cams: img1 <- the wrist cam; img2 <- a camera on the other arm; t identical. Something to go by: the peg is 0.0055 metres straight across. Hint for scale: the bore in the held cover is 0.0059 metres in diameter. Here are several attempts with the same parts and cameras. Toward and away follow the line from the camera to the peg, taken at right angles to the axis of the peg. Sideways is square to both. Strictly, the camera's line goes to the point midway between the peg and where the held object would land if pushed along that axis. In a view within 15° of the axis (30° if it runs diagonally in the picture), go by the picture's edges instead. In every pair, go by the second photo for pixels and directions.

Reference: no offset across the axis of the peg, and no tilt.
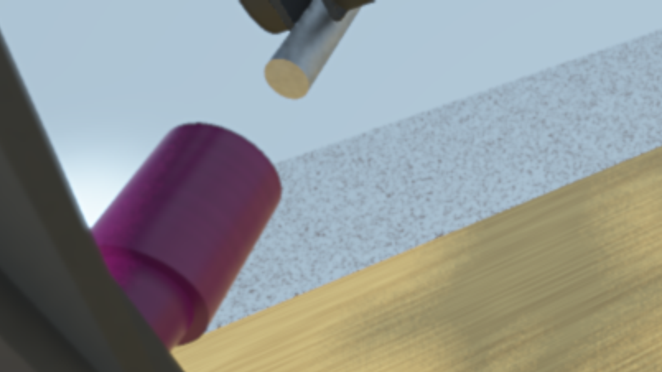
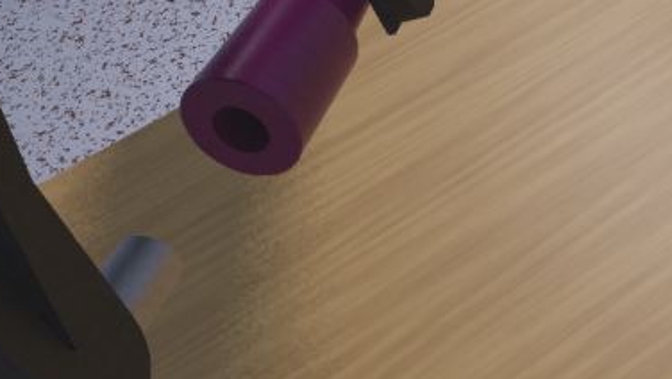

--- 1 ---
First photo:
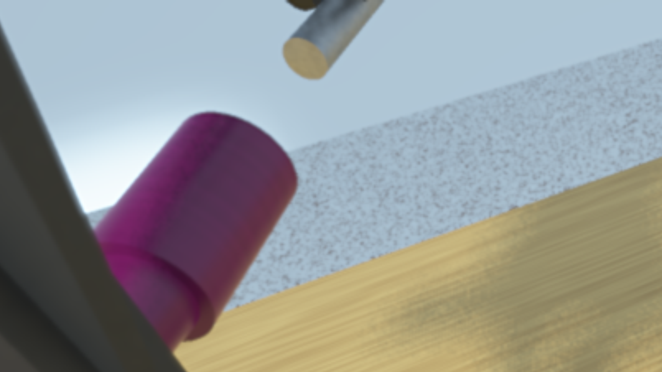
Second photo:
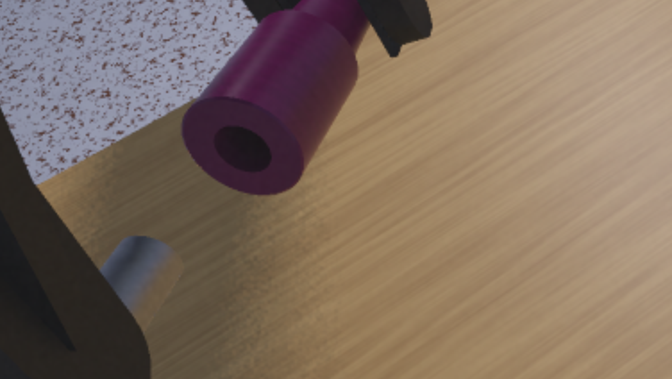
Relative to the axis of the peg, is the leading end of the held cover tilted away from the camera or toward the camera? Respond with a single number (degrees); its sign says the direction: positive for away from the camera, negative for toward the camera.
-2

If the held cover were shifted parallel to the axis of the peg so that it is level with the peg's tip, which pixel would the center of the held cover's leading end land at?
[159, 272]

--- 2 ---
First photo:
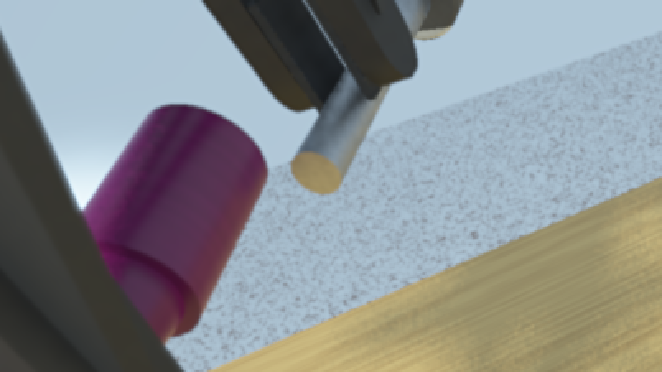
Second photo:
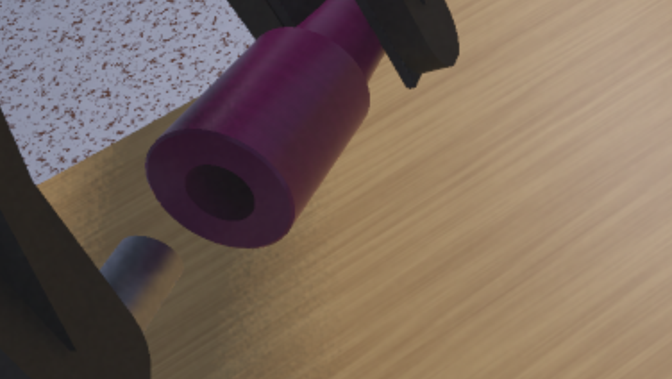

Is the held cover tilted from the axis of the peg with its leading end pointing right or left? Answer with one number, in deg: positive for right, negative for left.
-3

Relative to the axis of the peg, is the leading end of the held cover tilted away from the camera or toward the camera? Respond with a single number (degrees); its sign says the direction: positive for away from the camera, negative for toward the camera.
-2

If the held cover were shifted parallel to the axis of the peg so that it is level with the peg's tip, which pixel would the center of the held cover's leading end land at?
[215, 200]

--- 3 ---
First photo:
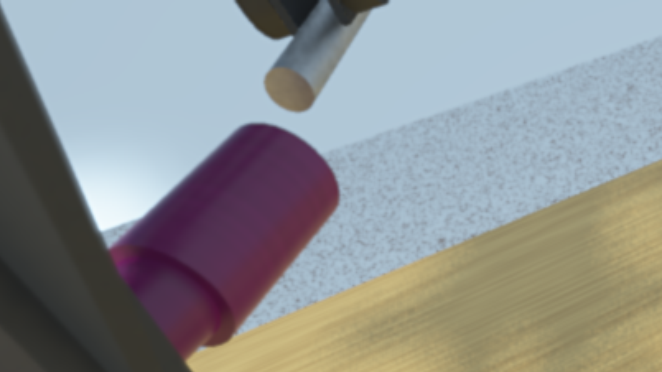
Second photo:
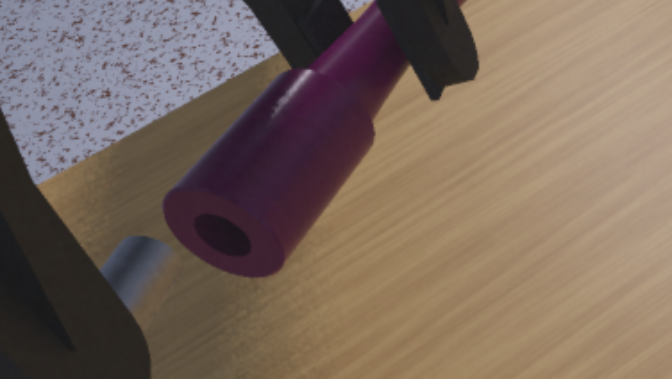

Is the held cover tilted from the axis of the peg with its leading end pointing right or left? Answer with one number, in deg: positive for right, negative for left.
-5

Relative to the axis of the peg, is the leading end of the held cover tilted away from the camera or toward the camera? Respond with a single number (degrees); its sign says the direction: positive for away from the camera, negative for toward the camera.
9

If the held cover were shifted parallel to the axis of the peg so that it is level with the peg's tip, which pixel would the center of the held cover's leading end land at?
[184, 297]

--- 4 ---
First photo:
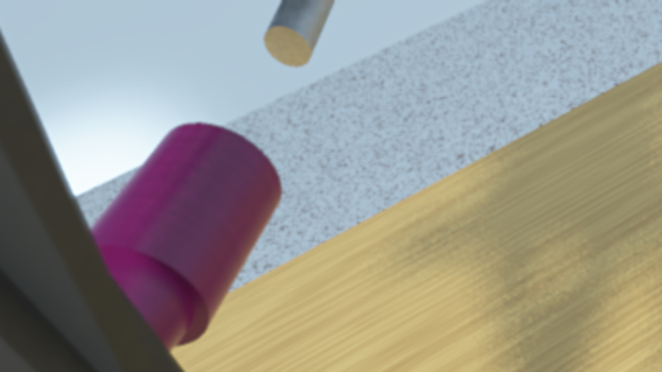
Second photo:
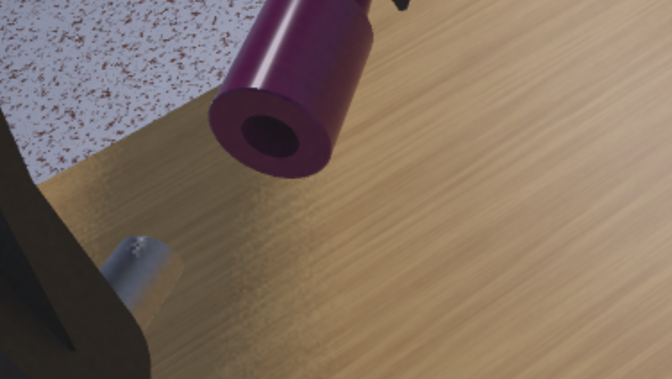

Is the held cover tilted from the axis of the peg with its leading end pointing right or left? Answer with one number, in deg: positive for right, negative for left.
5

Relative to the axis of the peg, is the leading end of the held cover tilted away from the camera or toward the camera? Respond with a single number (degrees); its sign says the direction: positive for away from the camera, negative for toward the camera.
3

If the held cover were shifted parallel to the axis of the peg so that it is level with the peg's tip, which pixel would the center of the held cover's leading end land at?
[187, 265]
